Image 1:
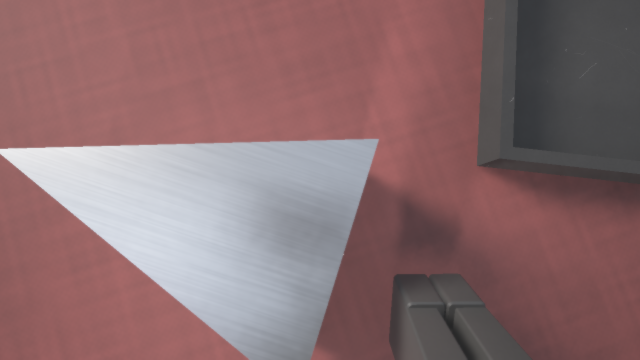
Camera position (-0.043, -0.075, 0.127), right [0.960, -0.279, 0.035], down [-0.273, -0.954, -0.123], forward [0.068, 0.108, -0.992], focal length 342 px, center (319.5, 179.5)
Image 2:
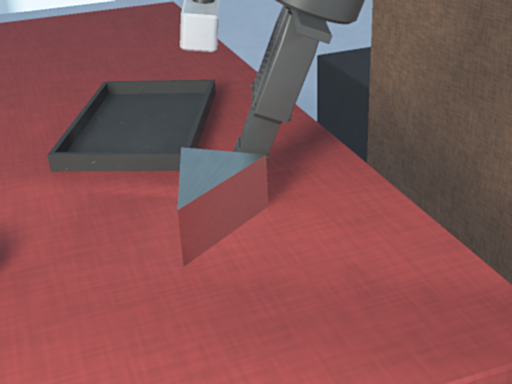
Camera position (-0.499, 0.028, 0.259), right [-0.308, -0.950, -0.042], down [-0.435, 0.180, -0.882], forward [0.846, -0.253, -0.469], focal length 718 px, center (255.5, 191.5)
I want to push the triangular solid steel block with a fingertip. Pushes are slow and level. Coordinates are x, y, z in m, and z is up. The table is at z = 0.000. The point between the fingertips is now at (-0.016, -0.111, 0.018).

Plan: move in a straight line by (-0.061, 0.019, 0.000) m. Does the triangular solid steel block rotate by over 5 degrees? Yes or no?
Yes

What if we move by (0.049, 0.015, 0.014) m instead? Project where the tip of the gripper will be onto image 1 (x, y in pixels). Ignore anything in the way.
(583, 216)

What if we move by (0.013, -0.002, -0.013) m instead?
(447, 295)

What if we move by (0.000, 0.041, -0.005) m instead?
(381, 184)

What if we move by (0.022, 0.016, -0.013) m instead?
(455, 235)

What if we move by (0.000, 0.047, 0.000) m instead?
(379, 166)
